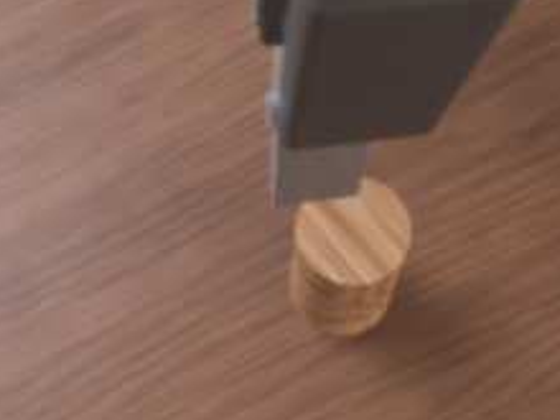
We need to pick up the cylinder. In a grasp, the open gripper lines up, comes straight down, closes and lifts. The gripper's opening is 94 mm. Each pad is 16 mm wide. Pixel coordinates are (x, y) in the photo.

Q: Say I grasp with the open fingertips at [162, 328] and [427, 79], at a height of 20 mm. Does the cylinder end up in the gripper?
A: No
